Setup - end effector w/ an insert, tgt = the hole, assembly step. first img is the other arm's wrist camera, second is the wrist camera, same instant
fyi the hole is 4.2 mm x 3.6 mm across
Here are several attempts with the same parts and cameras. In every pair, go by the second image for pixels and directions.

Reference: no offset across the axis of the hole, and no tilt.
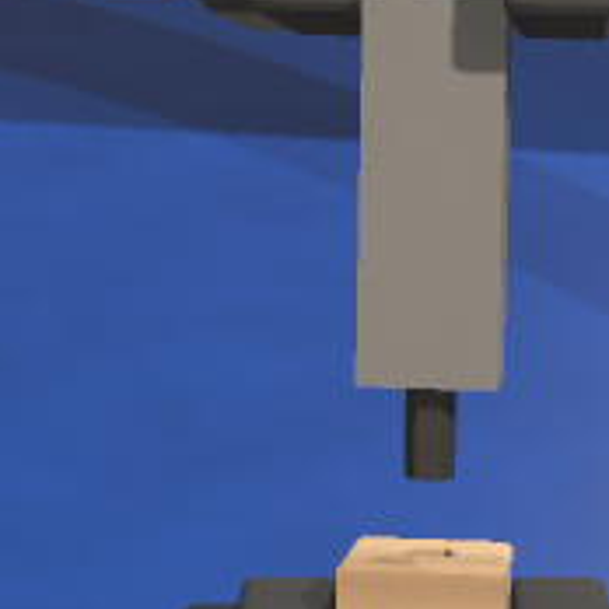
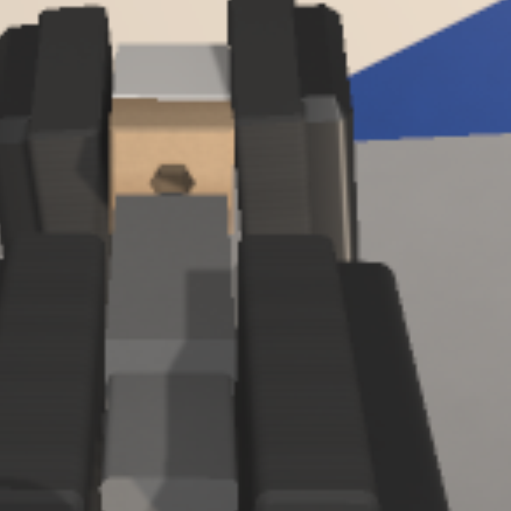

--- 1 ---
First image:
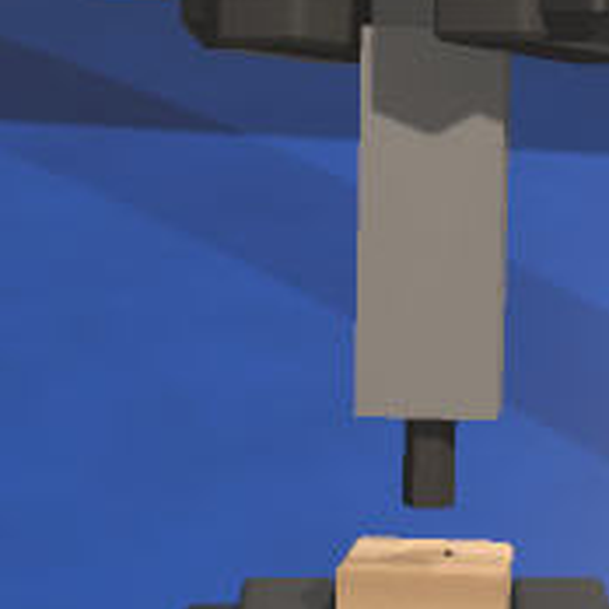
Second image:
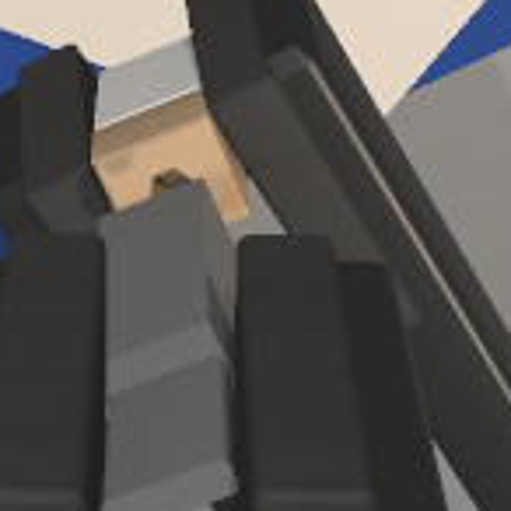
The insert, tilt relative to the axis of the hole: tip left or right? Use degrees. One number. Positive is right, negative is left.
0
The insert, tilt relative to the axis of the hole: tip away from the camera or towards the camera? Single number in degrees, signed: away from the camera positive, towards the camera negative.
0
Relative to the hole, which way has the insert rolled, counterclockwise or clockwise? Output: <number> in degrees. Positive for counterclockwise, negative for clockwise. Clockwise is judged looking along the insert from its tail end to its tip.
0
